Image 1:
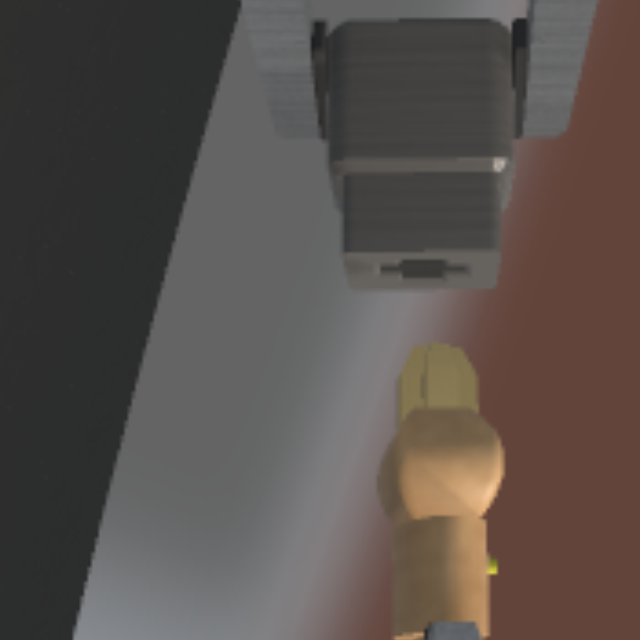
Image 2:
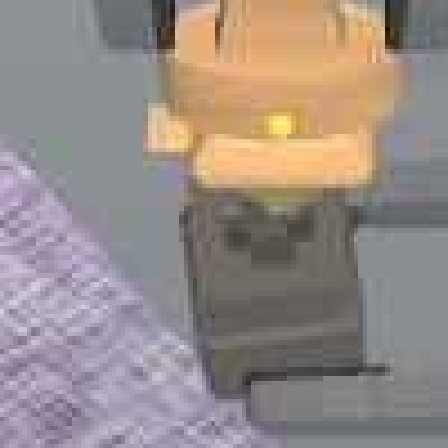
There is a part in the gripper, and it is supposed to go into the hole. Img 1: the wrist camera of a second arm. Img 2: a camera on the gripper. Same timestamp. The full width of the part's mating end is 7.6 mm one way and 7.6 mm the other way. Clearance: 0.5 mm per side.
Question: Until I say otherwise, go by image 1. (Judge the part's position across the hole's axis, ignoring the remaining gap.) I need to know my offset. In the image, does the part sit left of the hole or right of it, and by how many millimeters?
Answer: Right of it, 1.3 mm
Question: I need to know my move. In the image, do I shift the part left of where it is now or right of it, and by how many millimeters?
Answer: Left of it, 1.3 mm
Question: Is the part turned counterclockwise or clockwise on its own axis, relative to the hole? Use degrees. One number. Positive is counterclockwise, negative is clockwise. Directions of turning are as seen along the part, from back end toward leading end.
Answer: -7.8
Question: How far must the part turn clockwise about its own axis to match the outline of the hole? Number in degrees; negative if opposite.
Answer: -7.8
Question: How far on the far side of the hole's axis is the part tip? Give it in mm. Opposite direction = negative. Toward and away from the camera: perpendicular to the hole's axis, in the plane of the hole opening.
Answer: -1.6
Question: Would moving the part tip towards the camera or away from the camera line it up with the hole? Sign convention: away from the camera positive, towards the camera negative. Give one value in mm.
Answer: 1.6
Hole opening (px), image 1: (422, 271)
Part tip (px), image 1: (436, 348)
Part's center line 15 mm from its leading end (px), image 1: (438, 499)
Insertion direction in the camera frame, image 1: [-0.02, -0.97, 0.25]
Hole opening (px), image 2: (267, 224)
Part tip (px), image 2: (281, 195)
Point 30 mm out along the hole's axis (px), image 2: (252, 69)
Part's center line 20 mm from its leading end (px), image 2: (280, 88)
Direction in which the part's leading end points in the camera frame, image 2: [-0.03, 0.46, 0.89]
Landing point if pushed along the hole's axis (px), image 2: (284, 233)
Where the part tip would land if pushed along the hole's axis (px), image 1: (435, 267)
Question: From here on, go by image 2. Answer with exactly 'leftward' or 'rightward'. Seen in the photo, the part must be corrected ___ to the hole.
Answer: leftward
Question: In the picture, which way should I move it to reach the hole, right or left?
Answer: left
